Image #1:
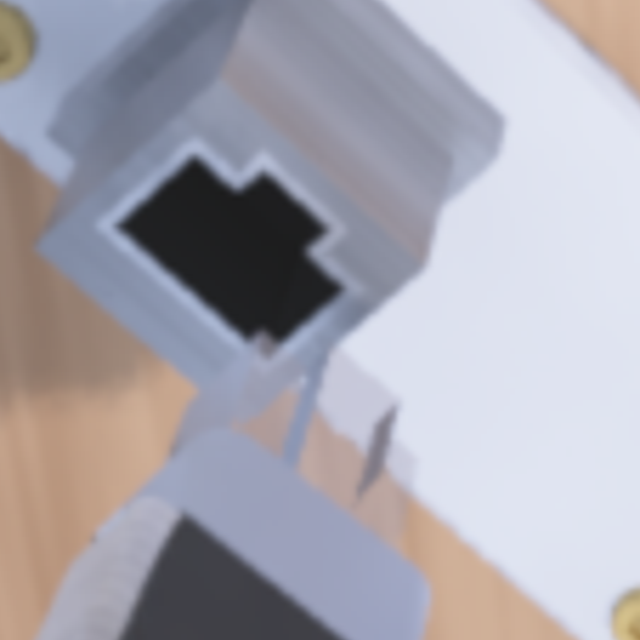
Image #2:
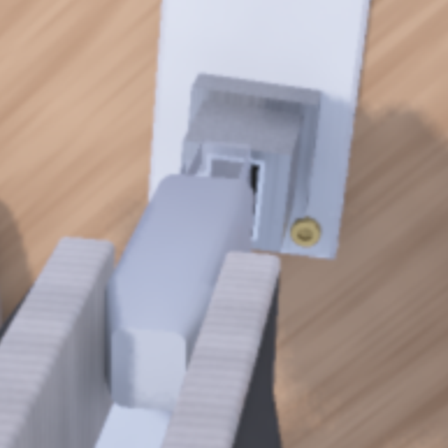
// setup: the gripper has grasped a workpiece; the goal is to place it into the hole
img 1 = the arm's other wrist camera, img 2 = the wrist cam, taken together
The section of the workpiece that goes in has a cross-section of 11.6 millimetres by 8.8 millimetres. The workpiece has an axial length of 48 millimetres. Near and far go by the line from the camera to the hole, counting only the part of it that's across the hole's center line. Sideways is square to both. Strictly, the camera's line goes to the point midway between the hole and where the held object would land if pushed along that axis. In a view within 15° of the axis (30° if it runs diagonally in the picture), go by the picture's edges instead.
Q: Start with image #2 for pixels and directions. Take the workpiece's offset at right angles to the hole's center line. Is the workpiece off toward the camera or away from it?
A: toward
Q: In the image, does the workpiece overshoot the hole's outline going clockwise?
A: No.
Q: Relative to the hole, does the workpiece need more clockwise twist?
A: Yes.
